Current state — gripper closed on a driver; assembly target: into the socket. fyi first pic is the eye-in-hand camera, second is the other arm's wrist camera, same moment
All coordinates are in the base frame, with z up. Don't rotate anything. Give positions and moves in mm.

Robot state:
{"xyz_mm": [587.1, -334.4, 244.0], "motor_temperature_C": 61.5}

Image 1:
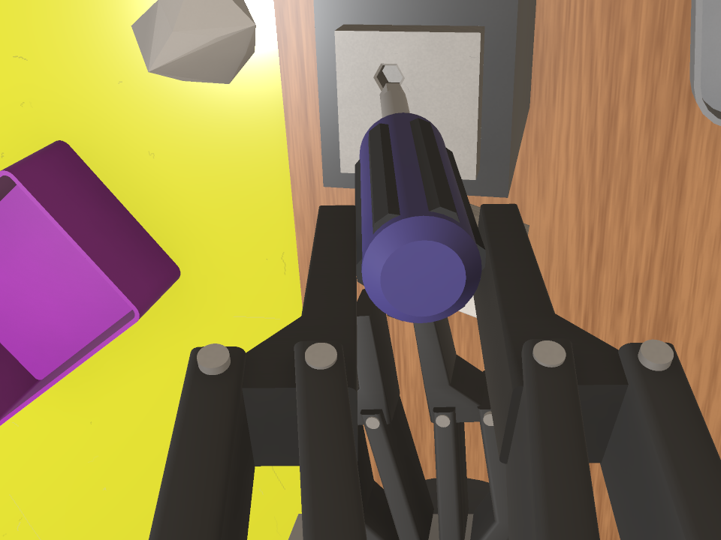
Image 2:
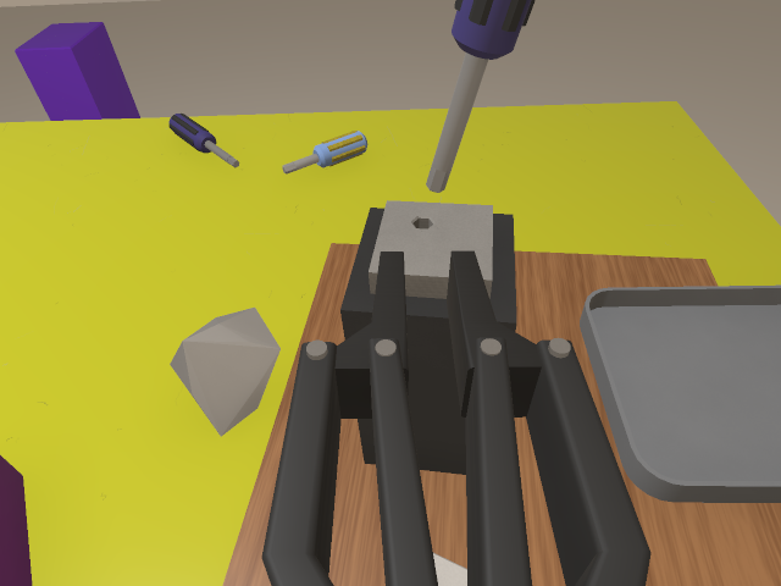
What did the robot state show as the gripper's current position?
[587.1, -334.4, 244.0]

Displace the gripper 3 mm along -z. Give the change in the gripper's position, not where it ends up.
[0.0, 0.0, -3.0]
